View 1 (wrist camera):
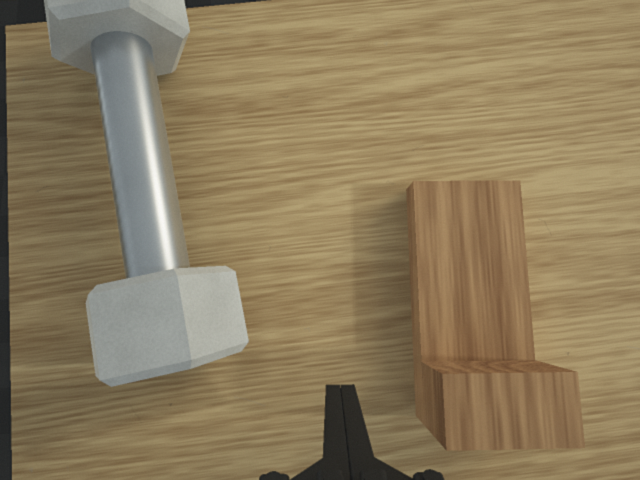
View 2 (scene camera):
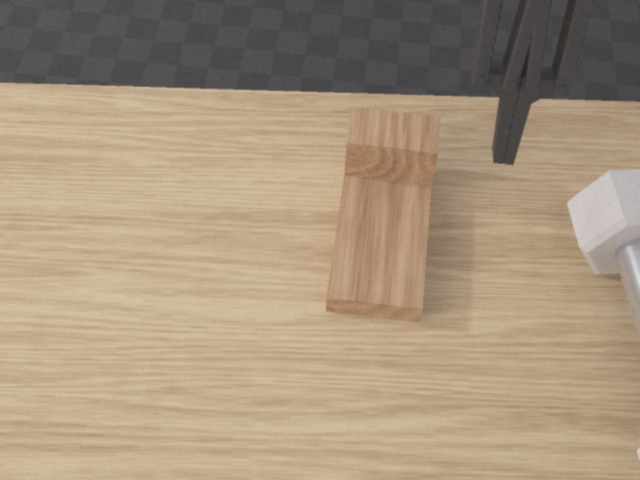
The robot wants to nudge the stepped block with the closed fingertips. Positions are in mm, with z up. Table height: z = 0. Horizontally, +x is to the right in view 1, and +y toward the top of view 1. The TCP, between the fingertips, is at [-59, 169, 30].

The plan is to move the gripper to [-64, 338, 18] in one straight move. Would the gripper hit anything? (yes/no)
no

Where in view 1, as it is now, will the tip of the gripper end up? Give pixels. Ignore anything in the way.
[324, 11]

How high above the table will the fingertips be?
18 mm

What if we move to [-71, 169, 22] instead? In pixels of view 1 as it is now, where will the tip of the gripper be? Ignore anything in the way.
[307, 399]
